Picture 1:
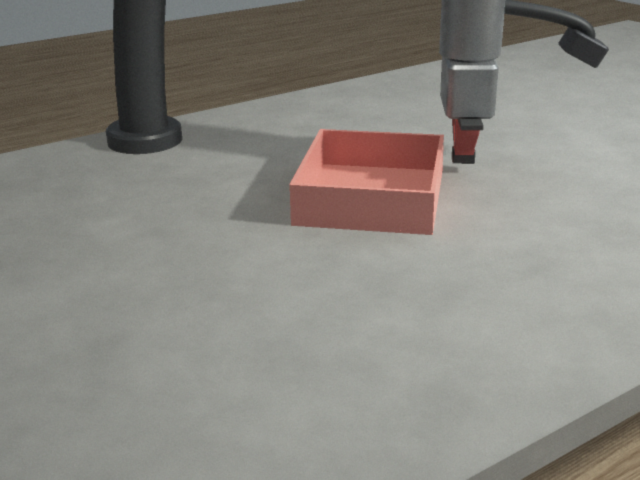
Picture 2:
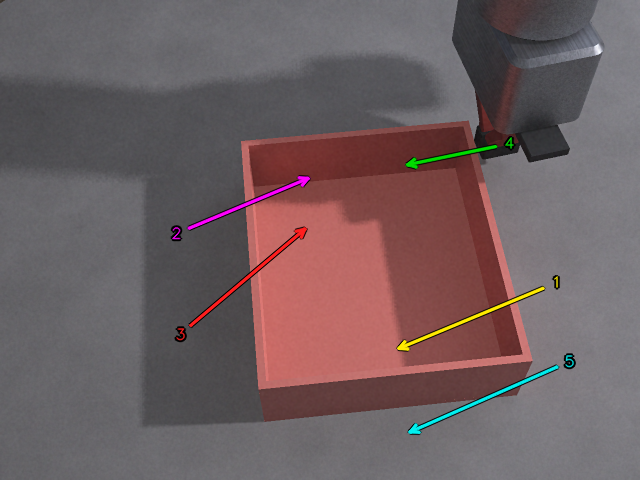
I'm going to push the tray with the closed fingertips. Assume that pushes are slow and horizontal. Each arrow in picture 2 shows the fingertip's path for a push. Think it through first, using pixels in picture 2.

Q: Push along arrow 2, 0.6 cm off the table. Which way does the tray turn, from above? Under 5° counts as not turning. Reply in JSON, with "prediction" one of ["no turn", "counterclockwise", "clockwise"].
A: Center of mass: [372, 269]
Path: [189, 228] to [308, 178]
Looking along the push, its line passes 8.0 cm left of the center of mass.
Pushing on the left turns it clockwise.
Answer: {"prediction": "clockwise"}
